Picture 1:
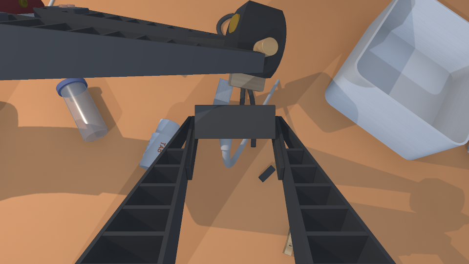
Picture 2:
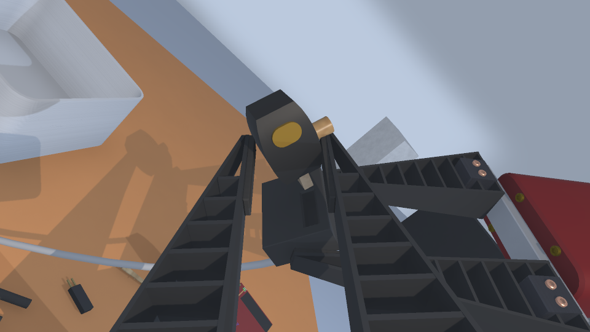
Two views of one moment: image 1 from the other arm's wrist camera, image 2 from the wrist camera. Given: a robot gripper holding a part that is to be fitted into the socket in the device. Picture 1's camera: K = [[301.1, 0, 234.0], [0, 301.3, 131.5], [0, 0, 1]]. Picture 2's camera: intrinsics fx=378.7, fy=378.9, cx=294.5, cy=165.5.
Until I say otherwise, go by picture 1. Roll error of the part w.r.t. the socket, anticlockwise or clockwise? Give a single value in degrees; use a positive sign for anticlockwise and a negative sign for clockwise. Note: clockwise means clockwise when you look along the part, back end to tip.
20

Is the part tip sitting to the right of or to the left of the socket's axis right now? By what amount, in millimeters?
Right, 10 mm

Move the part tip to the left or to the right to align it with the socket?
Left

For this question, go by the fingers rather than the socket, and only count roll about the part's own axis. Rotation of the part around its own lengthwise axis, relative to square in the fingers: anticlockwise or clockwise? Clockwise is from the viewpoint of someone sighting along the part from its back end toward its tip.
Anticlockwise
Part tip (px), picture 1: (245, 88)
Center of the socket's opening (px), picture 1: (225, 105)
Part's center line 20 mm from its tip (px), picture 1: (252, 47)
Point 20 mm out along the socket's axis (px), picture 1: (225, 64)
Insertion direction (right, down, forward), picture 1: [0.00, 1.00, 0.07]
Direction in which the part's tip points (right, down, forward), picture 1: [-0.17, 0.98, 0.07]
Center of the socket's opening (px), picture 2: (309, 206)
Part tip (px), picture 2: (302, 178)
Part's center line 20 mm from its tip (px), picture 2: (285, 141)
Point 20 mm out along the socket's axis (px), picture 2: (293, 177)
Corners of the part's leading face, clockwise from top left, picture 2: (292, 172), (299, 168), (313, 185), (304, 190)
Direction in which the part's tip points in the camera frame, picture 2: [0.35, 0.77, 0.53]
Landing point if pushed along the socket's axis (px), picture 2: (308, 190)
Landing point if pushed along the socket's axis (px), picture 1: (245, 105)
